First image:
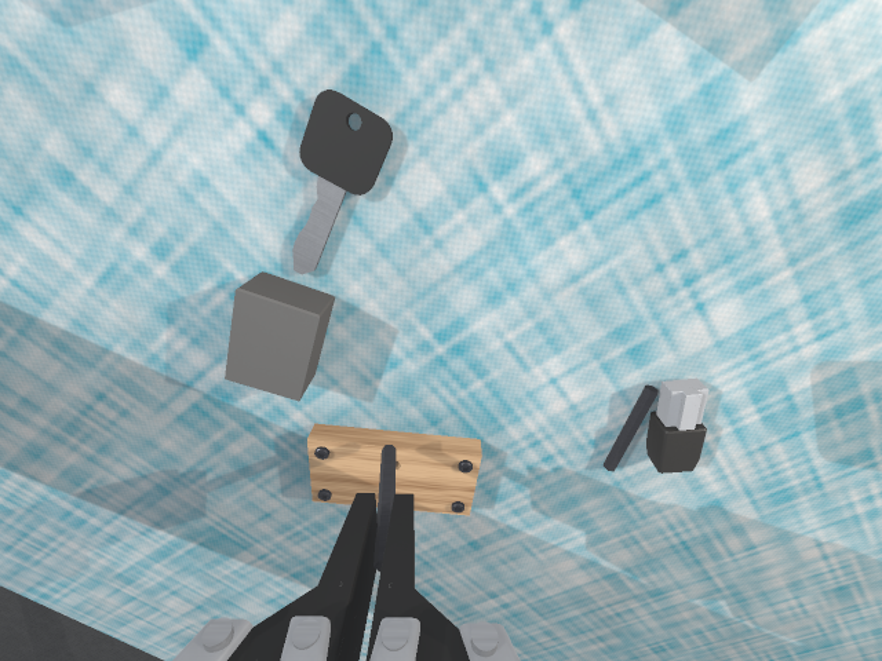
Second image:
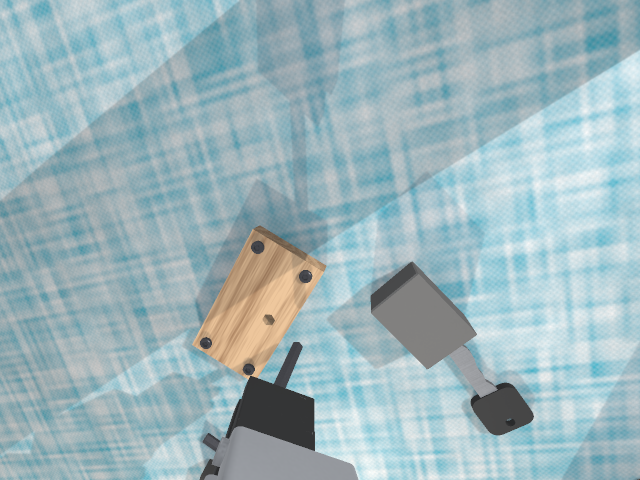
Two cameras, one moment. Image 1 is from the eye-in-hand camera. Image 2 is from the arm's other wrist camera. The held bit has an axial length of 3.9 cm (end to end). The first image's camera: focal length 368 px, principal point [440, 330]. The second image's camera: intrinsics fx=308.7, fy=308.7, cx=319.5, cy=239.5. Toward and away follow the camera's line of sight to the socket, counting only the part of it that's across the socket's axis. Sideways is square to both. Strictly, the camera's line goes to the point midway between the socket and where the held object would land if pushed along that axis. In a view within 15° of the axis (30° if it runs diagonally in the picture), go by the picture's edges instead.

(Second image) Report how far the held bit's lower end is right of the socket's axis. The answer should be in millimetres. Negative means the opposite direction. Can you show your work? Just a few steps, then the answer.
Leading end at [297, 346], socket at [268, 320]
Gap along the axis ≈ 7.2 mm
Pushed straight in, it lands at [301, 336]
Its miss has a component of 36.7 px right
Scale that way ≈ 2.29 px/mm
Offset = 36.7 / 2.29 = 16.0 mm
So: 16.0

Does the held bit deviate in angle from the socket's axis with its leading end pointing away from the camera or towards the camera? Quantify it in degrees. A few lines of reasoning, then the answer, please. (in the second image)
Leading end at [297, 346]
20 mm back along its center line: [281, 381]
If it were straight, that would be at [284, 377]
The difference has a component of 5.5 px away from the camera
At about 2.38 px/mm, that's 5.5 / 2.38 = 2.3 mm
Its rear end leans asin(2.3 / 20) = 7° that way, so its leading end points towards the camera
So: Towards, 7°
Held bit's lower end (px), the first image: [389, 448]
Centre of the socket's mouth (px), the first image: [393, 465]
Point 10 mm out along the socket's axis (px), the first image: [389, 487]
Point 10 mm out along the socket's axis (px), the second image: [260, 331]
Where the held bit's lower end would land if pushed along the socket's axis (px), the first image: [392, 434]

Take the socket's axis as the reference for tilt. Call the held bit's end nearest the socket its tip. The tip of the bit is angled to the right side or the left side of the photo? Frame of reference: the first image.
It is angled to the left side.

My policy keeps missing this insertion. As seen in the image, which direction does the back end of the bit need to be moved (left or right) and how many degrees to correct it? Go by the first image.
Left, 7 degrees
